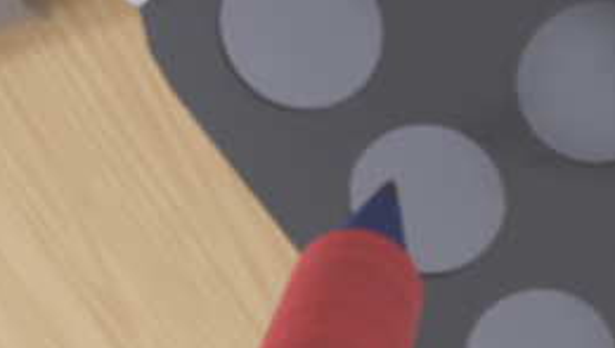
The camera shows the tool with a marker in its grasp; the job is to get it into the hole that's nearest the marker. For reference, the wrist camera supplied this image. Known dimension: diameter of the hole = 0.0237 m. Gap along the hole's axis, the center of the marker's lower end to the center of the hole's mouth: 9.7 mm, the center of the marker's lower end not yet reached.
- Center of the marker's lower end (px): (390, 185)
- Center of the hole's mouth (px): (425, 203)
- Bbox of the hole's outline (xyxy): [347, 125, 504, 278]
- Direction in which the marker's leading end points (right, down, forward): [0.05, -0.50, 0.87]
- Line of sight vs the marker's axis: 21°
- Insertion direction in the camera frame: [0.03, -0.43, 0.90]
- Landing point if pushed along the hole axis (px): (397, 167)
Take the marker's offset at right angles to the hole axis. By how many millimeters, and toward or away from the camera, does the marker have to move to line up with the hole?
4 mm away from the camera.
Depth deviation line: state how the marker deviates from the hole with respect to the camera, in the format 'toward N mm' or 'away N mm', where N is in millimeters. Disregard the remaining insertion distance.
toward 4 mm
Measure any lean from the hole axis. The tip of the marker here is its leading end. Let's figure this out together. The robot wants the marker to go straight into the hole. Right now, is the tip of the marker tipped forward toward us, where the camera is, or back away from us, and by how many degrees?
Forward toward us, 4 degrees.
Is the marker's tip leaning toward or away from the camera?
It's leaning toward the camera.
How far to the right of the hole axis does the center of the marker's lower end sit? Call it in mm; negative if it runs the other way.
-6
